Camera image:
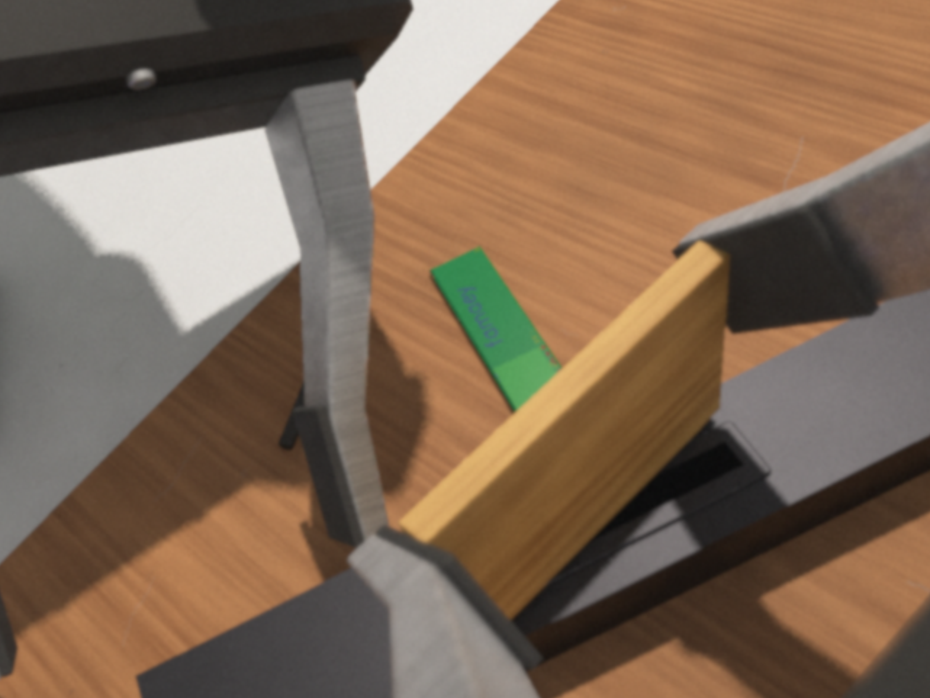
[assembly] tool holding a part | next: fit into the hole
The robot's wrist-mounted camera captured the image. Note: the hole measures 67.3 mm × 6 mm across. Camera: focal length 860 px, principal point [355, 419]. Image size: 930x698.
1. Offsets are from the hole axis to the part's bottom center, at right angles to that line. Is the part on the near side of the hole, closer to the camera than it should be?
No
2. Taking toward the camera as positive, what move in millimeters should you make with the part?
1.8 mm
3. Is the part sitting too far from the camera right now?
Yes
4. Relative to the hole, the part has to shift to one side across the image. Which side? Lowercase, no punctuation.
left
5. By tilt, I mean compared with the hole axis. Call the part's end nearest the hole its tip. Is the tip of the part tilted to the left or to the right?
The tip is tilted to the right.
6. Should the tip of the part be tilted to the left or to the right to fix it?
The tip should be tilted to the left.
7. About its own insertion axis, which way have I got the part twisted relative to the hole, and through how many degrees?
Counterclockwise, through 19 degrees.
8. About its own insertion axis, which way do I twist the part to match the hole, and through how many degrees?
Clockwise, through 19 degrees.
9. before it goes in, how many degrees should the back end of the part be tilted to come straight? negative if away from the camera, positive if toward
+5°
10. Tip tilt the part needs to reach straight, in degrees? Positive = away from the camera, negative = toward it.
+5°
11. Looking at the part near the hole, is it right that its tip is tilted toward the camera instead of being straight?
Yes
